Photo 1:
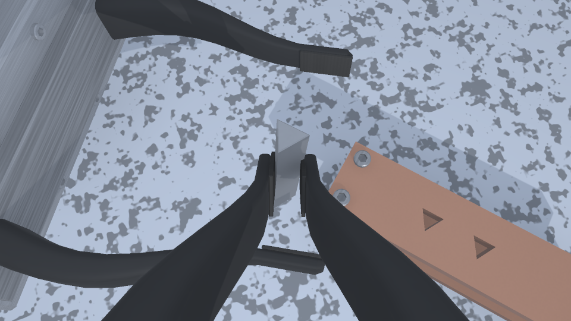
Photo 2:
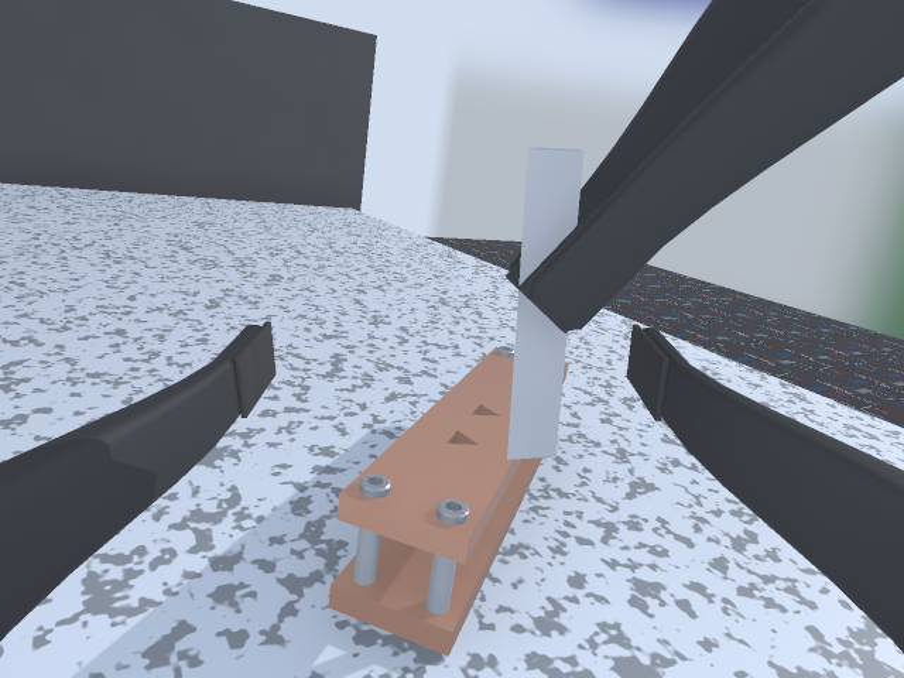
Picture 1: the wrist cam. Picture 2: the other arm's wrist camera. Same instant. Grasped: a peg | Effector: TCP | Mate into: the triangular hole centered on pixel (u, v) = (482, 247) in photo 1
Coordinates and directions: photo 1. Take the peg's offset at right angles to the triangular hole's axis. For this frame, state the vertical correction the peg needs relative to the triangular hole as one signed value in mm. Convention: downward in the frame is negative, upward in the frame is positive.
-14.2 mm
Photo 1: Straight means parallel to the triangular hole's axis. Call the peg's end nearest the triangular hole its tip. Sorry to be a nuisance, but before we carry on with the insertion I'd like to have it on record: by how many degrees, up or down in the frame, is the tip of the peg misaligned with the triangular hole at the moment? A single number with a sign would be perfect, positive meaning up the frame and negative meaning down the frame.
-5°
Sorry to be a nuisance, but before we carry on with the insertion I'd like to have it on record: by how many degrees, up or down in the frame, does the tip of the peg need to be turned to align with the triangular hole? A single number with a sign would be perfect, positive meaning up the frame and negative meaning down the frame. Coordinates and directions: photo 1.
+5°
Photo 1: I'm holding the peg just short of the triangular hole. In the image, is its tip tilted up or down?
Down
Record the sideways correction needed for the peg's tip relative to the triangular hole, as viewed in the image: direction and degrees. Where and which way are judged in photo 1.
Right, 3°
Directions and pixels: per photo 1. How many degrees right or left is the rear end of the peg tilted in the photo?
3° right.
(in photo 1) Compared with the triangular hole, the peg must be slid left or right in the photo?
Right
